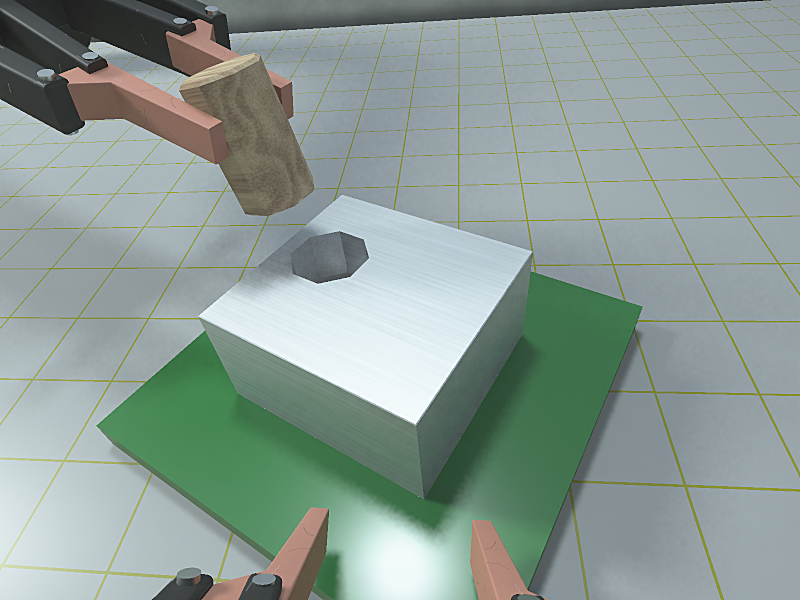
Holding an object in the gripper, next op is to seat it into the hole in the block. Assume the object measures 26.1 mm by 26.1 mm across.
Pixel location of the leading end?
(281, 198)
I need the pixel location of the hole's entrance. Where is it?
(329, 256)
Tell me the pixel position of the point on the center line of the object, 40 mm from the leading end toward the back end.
(228, 87)
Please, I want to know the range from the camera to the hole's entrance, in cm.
19.4 cm
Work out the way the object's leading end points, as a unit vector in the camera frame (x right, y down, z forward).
[0.29, 0.77, 0.57]
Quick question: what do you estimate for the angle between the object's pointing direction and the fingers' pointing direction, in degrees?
62°
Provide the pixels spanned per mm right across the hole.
2.7
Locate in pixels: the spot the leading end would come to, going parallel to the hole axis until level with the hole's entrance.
(293, 242)
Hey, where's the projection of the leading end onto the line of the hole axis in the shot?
(318, 210)
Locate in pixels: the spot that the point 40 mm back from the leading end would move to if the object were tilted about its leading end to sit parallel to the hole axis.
(249, 88)
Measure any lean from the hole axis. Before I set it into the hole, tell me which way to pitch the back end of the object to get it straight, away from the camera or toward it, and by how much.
Toward the camera by 11°
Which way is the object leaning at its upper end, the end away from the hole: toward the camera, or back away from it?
Back away from it
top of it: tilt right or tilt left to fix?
right
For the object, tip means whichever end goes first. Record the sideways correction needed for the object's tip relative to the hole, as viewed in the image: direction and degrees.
Left, 10°
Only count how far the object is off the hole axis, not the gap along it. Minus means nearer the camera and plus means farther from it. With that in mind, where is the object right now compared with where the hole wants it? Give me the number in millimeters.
+13.2 mm
